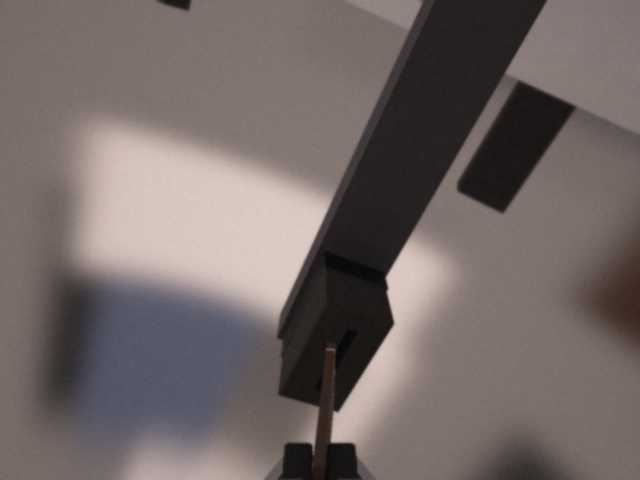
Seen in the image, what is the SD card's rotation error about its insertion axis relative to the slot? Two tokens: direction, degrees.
anticlockwise 22

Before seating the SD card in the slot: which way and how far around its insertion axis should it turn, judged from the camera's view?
clockwise 22°

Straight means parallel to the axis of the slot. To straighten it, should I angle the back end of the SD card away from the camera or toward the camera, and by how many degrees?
Toward the camera, 2 degrees

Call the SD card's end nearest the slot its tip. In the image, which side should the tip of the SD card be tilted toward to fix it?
Left

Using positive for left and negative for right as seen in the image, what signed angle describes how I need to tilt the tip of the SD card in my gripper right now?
6°

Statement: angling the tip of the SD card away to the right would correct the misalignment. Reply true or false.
false

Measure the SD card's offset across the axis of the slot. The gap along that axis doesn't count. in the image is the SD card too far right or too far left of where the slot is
too far left

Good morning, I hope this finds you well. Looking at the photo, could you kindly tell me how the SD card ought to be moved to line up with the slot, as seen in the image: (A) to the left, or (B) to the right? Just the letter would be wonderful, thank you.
B

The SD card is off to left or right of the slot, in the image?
Left

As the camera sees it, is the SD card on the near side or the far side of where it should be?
the near side

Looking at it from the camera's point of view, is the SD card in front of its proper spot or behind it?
front
